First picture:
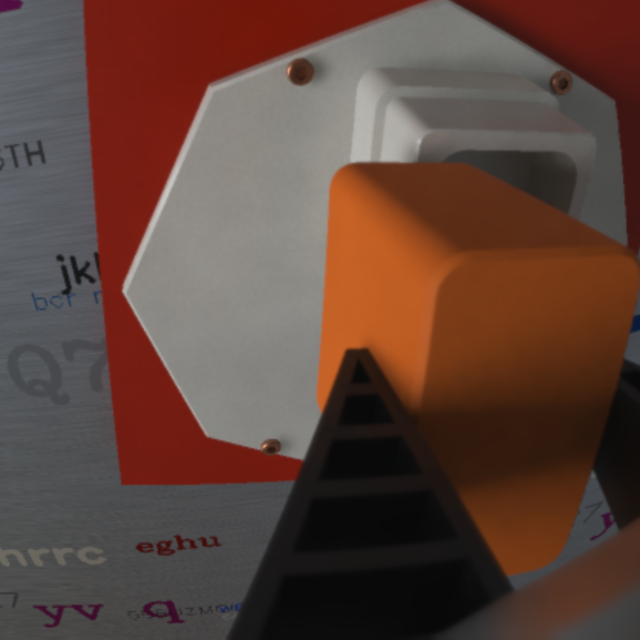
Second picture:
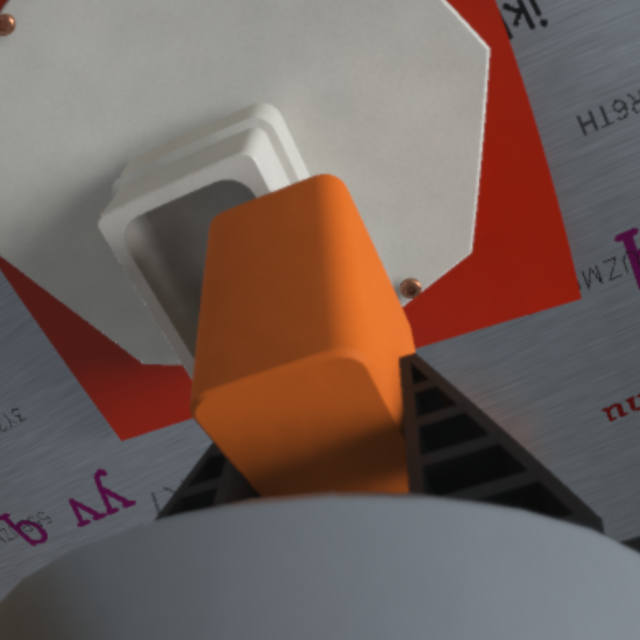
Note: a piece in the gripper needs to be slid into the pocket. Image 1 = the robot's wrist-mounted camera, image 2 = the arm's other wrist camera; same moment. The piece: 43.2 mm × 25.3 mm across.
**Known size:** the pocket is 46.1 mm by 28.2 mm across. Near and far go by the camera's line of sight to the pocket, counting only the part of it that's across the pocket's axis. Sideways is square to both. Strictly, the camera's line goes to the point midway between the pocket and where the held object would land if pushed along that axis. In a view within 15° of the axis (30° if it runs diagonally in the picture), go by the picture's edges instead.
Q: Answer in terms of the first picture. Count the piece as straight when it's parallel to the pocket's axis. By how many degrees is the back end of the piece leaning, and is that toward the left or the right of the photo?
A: 7°, toward the right.
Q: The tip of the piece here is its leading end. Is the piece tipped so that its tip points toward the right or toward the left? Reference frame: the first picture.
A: Its tip points toward the left.
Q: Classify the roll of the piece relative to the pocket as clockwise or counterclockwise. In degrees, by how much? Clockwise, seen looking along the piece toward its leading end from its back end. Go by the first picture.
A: 0°
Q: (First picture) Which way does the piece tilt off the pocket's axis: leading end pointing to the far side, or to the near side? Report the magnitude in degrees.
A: 9° to the far side
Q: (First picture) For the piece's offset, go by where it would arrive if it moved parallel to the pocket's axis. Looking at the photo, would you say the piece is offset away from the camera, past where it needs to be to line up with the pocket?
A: No
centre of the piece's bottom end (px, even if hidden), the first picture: (398, 293)
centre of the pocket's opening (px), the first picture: (487, 272)
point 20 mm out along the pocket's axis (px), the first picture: (536, 340)
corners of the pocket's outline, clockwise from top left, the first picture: (436, 149), (582, 152), (523, 367), (393, 379)
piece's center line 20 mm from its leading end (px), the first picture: (441, 348)
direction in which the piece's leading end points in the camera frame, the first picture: [-0.02, -0.26, 0.97]
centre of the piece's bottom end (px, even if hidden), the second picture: (317, 281)
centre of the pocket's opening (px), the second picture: (229, 296)
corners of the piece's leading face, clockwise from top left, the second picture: (207, 220), (334, 170), (411, 336), (303, 370)
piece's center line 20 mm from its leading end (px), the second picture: (322, 356)
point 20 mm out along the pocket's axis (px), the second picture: (213, 351)
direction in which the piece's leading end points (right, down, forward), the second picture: [-0.01, -0.77, 0.63]
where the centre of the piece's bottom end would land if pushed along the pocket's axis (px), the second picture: (318, 267)
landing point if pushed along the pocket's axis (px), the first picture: (388, 274)
